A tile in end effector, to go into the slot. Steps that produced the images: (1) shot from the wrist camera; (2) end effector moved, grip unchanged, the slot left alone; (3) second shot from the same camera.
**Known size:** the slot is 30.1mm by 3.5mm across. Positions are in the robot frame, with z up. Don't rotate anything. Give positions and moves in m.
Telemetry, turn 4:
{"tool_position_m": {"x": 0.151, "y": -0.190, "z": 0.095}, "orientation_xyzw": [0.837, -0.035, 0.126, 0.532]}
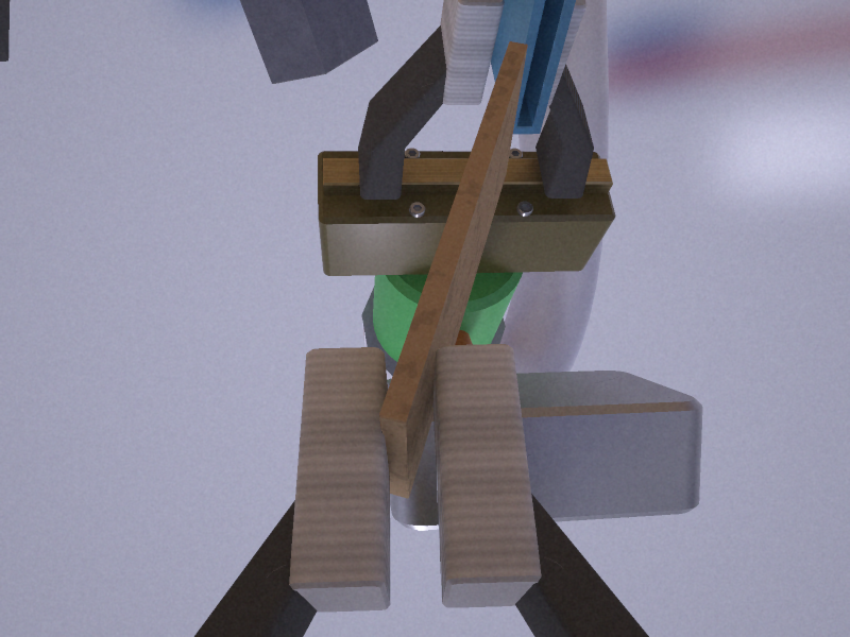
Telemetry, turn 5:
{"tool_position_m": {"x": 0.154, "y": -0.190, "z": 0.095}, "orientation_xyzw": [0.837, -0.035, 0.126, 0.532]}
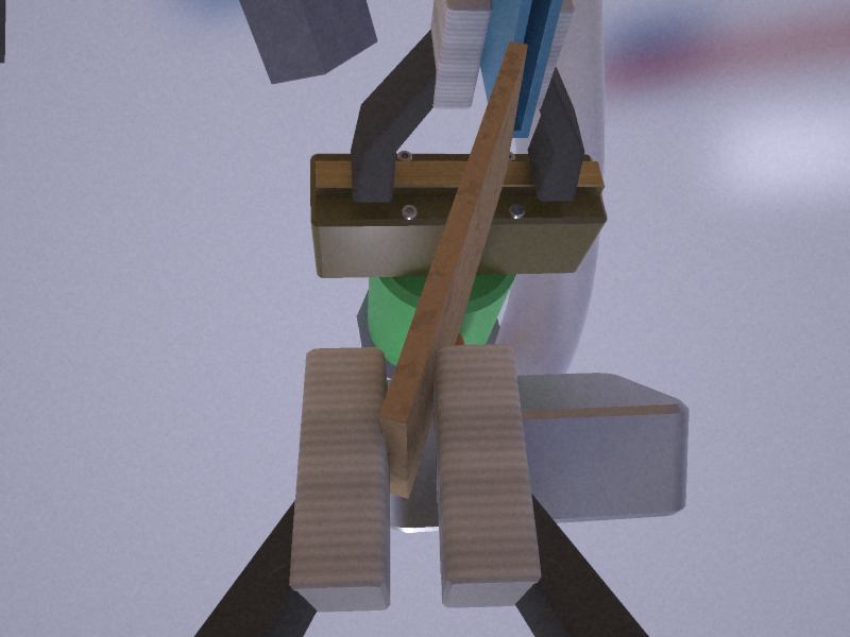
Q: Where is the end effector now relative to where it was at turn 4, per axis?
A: {"x": 0.003, "y": 0.000, "z": 0.000}
